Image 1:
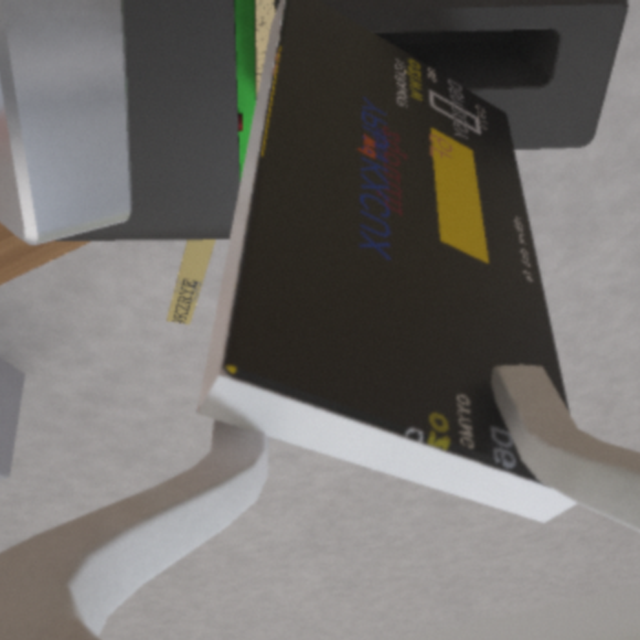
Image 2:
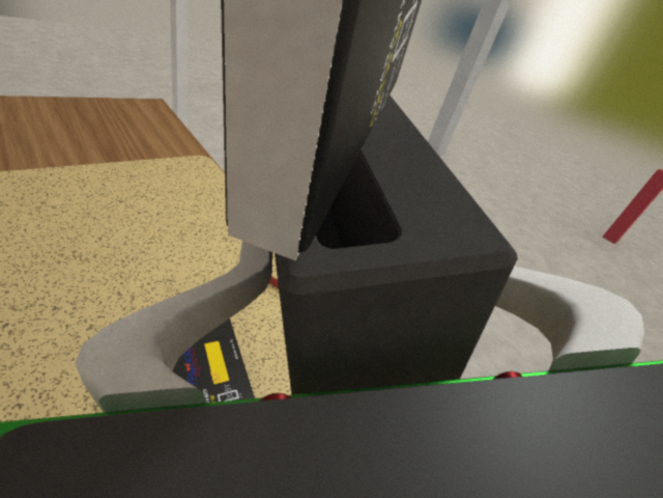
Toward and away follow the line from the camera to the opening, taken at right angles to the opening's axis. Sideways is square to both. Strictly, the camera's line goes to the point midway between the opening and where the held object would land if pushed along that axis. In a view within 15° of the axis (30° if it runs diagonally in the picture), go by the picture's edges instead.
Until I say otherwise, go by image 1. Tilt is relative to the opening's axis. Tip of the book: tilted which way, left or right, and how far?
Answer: 10° to the right

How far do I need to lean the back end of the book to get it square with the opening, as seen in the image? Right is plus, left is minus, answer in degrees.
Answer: 10°

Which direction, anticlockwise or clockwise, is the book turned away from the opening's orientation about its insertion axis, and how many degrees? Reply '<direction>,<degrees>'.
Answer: clockwise,28

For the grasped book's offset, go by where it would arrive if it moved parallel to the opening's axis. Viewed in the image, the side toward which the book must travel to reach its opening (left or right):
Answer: Right

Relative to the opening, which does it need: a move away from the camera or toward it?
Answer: away

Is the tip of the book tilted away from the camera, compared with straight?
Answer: No

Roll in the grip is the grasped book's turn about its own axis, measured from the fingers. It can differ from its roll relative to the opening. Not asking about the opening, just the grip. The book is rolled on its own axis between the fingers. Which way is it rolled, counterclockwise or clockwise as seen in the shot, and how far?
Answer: Clockwise, 28°

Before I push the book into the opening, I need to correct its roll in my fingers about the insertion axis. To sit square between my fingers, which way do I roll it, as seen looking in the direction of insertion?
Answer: Counterclockwise
